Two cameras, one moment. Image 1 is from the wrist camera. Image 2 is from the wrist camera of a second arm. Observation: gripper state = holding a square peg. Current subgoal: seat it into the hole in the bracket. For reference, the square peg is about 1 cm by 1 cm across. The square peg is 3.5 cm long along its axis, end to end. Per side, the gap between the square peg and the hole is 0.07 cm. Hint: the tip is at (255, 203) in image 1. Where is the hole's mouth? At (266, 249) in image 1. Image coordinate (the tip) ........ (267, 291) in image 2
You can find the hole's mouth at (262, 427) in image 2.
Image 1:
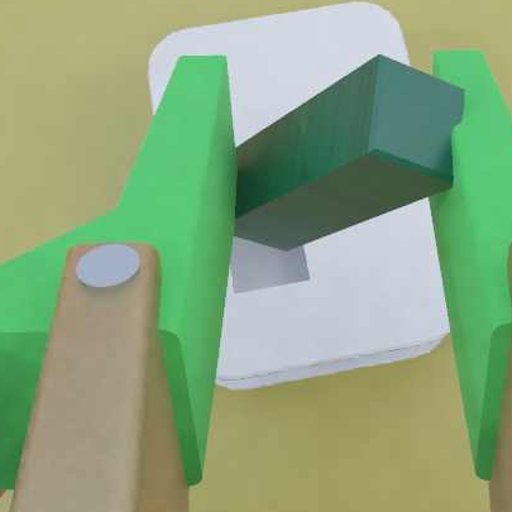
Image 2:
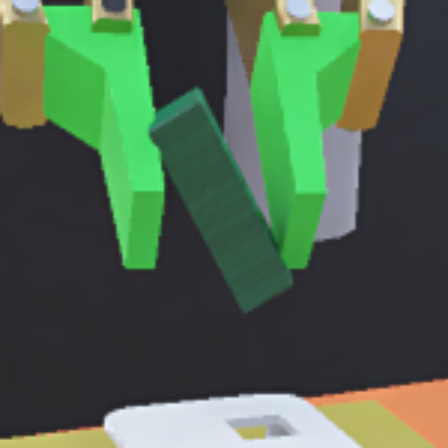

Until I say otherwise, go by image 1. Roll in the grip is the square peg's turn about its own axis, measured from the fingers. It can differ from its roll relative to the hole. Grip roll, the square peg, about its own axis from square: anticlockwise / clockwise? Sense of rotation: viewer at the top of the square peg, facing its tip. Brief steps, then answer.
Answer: Across its tip, its midline runs from (249, 237) to (260, 169)
Square in the fingers, that would run from (254, 239) to (255, 168)
So it's rolled about 10° clockwise
Answer: clockwise
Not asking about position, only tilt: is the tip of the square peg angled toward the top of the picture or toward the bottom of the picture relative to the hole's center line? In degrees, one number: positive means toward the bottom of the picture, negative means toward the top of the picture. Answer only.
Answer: -1
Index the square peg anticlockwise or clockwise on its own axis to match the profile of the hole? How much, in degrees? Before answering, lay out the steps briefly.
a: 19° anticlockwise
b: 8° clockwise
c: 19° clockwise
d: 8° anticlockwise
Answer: Across its tip, its midline runs from (249, 237) to (260, 169)
Matched to the hole, that would run from (260, 239) to (250, 167)
So it's rolled about 19° clockwise
Answer: a
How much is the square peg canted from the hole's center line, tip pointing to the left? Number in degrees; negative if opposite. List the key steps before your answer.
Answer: Tip at (255, 203)
30 mm back along its center line: (393, 132)
If it were straight, that would be at (233, 109)
The difference has a component of 159.6 px to the right
At about 10.65 px/mm, that's 159.6 / 10.65 = 15.0 mm
Its top leans asin(15.0 / 30) = 30° that way, so its tip points to the left
Answer: 30
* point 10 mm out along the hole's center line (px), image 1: (262, 232)
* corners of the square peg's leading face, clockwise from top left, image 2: (244, 295), (288, 270), (291, 286), (246, 311)
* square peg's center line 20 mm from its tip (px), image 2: (214, 189)
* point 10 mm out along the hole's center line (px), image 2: (264, 374)
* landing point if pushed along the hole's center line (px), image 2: (262, 426)
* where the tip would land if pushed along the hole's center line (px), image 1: (266, 251)
